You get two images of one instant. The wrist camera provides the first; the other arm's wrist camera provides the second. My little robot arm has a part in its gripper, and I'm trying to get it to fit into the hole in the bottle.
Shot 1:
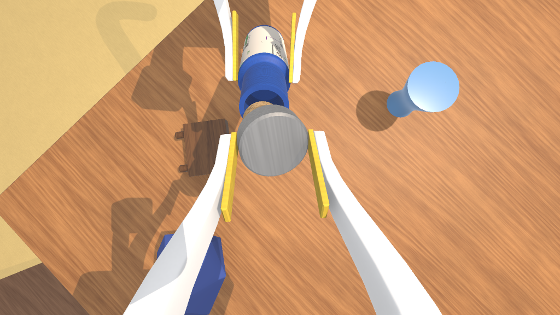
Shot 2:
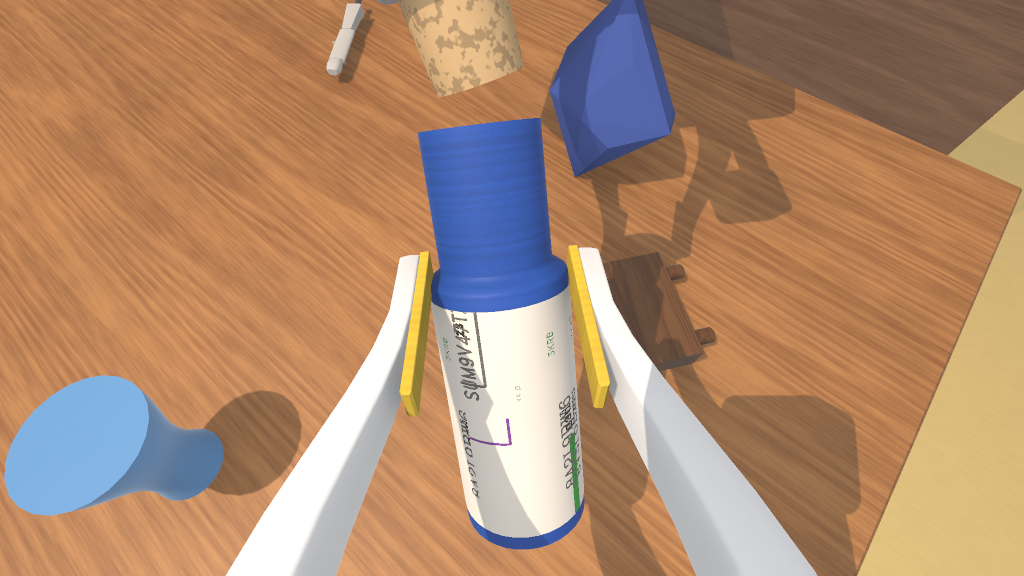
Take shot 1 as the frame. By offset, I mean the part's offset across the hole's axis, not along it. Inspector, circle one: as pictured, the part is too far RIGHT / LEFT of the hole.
Left

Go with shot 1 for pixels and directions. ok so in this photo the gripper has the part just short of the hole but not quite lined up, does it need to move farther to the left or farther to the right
farther to the right

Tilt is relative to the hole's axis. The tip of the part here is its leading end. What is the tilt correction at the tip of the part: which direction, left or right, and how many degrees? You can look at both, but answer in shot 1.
Right, 11°

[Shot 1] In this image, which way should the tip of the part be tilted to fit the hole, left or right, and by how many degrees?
Right, 11 degrees

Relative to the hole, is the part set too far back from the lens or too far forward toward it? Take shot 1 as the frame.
Too far back from the lens, 1.4 mm.

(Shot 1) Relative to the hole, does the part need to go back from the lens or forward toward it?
Forward toward the lens, 1.4 mm.

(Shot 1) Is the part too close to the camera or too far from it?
Too far

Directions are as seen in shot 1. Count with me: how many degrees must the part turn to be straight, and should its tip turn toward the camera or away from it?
11 degrees, toward the camera.

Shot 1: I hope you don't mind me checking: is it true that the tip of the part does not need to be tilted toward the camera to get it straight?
No

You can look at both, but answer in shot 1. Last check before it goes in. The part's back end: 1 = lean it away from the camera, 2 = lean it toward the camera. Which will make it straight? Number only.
1
